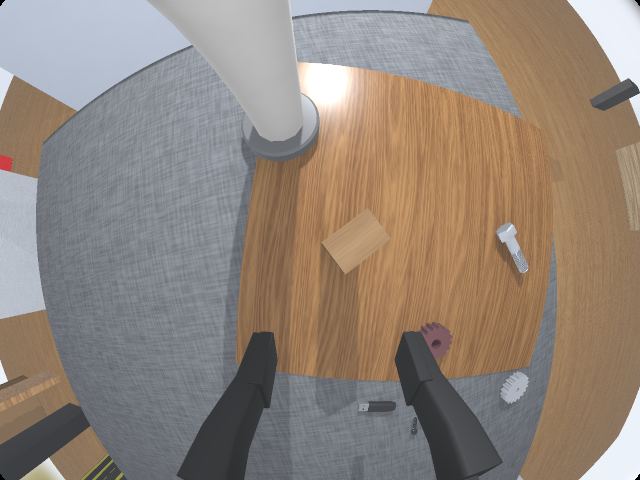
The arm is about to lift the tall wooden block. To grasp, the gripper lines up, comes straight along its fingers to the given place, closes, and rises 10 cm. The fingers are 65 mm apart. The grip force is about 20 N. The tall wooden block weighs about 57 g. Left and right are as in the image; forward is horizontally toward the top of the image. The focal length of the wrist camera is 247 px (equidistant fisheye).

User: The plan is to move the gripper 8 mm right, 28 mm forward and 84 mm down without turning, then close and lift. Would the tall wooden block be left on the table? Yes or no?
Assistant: Yes

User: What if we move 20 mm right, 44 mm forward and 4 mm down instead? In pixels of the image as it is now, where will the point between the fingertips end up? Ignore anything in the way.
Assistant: [377, 265]

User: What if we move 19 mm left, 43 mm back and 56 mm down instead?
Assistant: [308, 369]

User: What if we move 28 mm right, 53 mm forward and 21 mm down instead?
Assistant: [383, 247]

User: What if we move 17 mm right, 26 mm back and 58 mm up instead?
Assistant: [391, 461]
